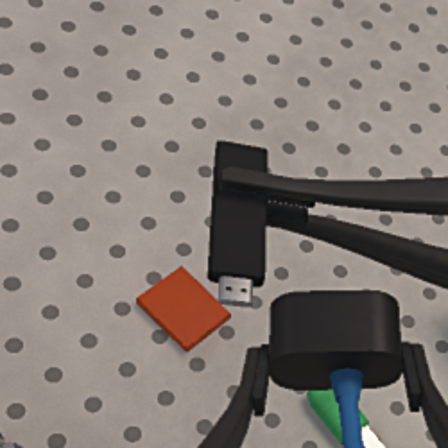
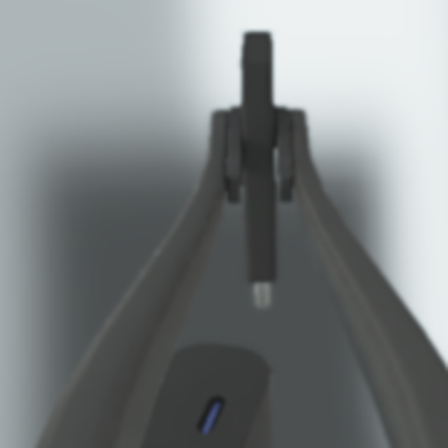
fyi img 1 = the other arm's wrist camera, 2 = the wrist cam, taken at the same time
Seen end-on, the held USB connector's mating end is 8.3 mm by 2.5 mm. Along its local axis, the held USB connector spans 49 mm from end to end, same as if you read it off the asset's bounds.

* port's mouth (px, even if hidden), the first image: [344, 317]
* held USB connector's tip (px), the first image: [235, 304]
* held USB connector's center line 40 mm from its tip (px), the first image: [240, 175]
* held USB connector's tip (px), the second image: [263, 294]
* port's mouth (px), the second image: [211, 413]
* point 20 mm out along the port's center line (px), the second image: [206, 314]
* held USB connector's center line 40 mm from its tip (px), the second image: [258, 94]
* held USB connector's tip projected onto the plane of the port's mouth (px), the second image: [263, 316]
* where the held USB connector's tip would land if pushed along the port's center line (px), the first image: [234, 321]
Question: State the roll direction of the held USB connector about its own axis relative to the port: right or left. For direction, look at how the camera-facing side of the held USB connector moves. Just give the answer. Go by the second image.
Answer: right
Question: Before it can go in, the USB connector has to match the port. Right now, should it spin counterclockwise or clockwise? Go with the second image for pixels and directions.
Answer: clockwise
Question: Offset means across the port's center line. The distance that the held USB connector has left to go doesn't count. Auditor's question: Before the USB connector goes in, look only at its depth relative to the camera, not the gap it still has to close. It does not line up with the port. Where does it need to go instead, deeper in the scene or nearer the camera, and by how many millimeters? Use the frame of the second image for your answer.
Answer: Nearer the camera, 24.6 mm
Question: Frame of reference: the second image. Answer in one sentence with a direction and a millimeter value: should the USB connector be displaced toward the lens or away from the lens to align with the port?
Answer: It should be displaced 24.6 mm toward the lens.
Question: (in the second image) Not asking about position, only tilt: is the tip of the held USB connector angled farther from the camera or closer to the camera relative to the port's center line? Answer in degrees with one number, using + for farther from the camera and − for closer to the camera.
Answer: 0
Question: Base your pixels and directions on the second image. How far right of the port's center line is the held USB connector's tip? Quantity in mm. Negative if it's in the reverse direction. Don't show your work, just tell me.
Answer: 9.4
